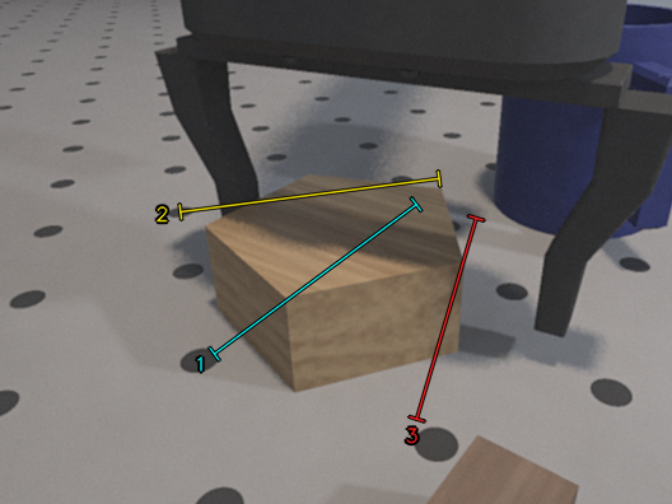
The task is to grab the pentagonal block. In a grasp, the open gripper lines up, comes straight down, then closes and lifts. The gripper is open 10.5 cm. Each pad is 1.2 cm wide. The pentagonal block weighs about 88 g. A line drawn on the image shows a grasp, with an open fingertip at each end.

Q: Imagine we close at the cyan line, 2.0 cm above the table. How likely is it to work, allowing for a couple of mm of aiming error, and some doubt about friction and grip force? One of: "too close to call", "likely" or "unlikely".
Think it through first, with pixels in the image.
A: Open fingertips: (214, 353) and (416, 204)
Way in: clear.
The fingers overlap it by 1.2 cm from their tips.
Width at the pads: 7.7 cm
Once gripped, the pads press on it about 20° from head-on.
Weight: about 88 g
Center of mass: (343, 266), 0.1 cm horizontally from the middle of where it's gripped
The pads can hold that.
Answer: likely
